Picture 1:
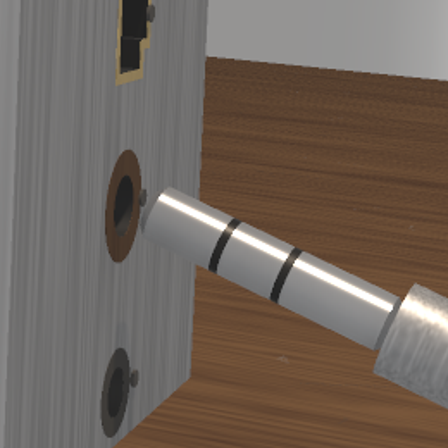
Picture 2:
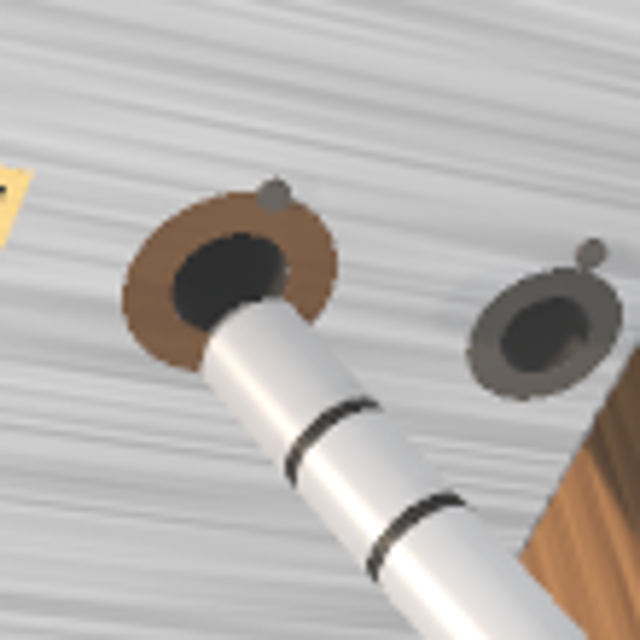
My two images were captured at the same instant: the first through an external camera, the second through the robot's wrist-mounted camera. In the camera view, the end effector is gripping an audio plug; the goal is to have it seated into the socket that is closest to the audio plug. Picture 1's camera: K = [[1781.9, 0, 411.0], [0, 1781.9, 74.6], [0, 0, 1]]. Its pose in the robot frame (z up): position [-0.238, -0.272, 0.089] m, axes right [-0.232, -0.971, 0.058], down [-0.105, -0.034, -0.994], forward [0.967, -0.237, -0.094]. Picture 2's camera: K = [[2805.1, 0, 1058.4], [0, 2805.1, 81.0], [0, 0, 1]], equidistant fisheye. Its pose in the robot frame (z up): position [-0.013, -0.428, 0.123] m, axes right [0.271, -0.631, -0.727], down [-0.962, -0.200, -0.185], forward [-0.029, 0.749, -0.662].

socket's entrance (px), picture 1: (123, 206)
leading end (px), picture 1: (150, 209)
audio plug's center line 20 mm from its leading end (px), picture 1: (312, 287)
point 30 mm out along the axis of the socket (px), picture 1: (390, 229)
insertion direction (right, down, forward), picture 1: [-0.99, -0.07, 0.15]
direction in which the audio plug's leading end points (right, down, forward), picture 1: [-0.90, -0.42, 0.13]
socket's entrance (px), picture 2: (230, 283)
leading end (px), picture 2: (239, 332)
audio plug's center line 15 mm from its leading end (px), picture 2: (398, 517)
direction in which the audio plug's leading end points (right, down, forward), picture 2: [-0.69, -0.60, 0.40]
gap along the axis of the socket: 0.33 cm
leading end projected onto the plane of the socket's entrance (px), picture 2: (223, 295)
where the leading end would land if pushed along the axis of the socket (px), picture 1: (121, 206)
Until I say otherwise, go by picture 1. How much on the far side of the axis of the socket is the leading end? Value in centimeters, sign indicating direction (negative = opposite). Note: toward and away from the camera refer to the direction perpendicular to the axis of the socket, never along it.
-0.09
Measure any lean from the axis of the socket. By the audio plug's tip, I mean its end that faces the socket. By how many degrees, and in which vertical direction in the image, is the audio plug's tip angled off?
20° up
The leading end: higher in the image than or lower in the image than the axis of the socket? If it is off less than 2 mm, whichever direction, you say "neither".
neither
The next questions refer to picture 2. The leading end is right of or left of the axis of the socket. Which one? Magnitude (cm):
0.06 cm left
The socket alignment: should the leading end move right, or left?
right
